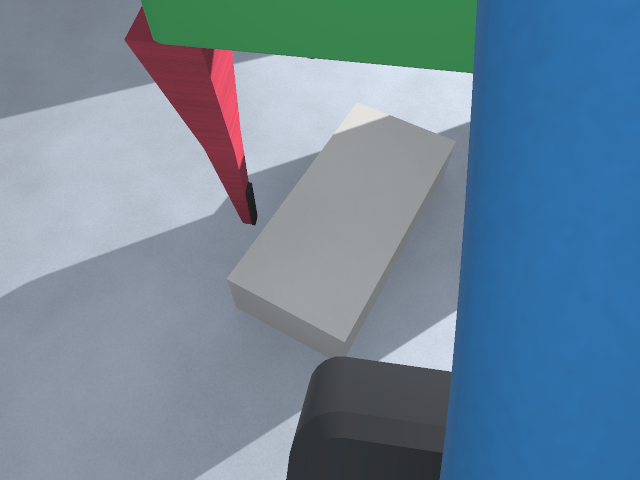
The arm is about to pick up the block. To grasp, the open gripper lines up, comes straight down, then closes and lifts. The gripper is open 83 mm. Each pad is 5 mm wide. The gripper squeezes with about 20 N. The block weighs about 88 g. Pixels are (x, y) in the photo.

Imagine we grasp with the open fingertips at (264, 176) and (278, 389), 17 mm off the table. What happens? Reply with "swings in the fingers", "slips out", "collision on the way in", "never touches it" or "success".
slips out
